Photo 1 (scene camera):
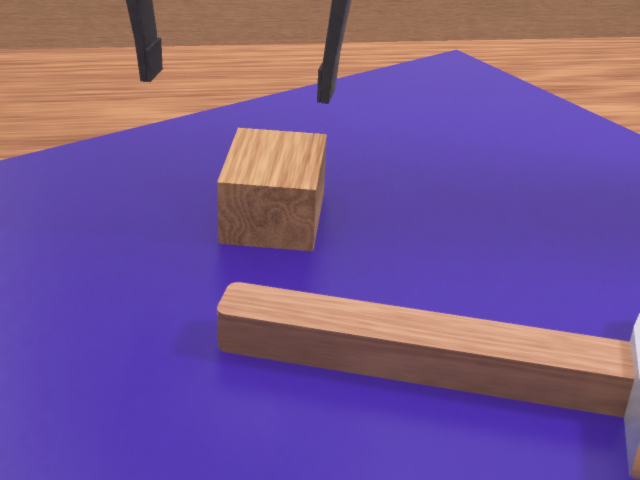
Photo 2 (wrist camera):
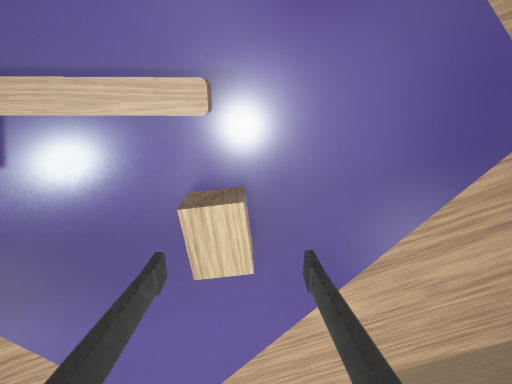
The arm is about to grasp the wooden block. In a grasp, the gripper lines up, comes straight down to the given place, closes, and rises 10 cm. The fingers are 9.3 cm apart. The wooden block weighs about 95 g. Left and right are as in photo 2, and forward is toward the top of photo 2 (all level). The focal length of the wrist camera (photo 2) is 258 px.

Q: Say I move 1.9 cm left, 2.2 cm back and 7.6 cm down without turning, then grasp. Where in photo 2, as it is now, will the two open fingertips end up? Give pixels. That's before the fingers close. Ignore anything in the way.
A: (172, 236) and (267, 235)

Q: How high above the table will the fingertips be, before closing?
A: 1.2 cm

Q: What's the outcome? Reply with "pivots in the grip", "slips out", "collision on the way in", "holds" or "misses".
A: holds

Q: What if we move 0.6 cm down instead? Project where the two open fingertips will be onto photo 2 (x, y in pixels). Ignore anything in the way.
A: (168, 258) and (301, 257)

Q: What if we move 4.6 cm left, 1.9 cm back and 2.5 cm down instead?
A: (120, 265) and (238, 264)

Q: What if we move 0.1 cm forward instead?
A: (166, 262) and (303, 261)

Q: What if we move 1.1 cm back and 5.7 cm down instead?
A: (186, 235) and (290, 234)
